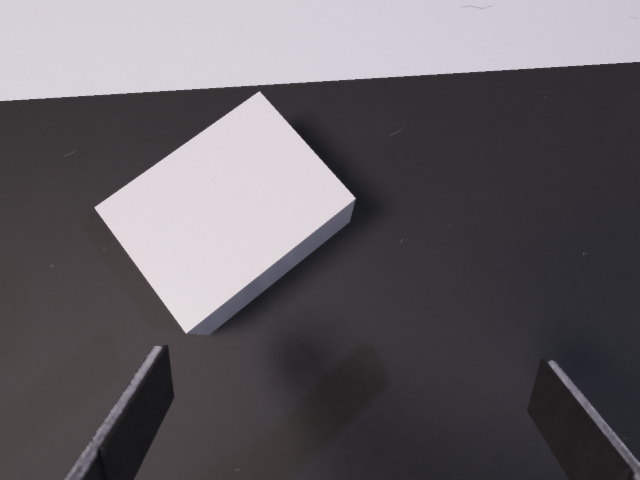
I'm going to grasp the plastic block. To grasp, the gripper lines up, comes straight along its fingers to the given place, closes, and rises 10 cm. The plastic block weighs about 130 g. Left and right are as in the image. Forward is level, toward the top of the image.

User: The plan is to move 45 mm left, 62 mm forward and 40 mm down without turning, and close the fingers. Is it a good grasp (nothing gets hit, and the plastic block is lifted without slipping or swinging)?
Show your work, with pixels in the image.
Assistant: Open fingertips: [111, 210] and [359, 219]
Their height above the table: 15 mm
Way in: clear.
The fingers overlap it by 26 mm from their tips.
Width at the pads: 98 mm
Once gripped, the pads press on it head-on.
Weight: about 130 g
Center of mass: [233, 215]
The pads can hold that.
Answer: Yes

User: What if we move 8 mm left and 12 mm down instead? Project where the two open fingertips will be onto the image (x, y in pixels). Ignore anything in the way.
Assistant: [160, 368] and [489, 381]

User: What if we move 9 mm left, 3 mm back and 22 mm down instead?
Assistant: [165, 375] and [473, 387]

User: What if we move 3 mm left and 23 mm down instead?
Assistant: [186, 366] and [490, 378]
